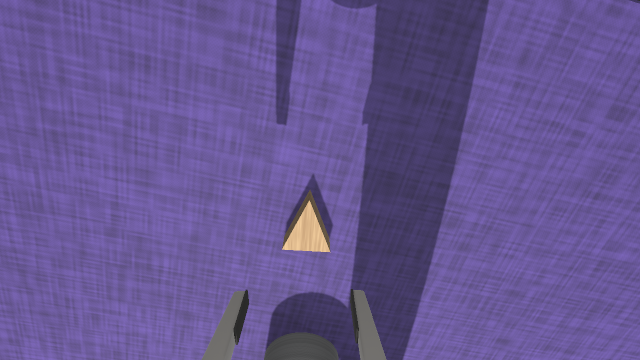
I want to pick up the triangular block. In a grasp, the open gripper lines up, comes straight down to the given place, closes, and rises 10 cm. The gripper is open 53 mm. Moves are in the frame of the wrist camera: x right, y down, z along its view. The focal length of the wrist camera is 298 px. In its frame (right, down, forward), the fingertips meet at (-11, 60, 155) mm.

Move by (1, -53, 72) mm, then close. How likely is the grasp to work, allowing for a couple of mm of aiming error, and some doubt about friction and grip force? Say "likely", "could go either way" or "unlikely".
could go either way

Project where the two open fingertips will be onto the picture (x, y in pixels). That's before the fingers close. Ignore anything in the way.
(272, 190) and (342, 189)

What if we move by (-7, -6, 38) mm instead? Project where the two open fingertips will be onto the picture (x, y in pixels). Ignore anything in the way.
(252, 264) and (334, 263)

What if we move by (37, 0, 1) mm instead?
(319, 295) and (420, 294)
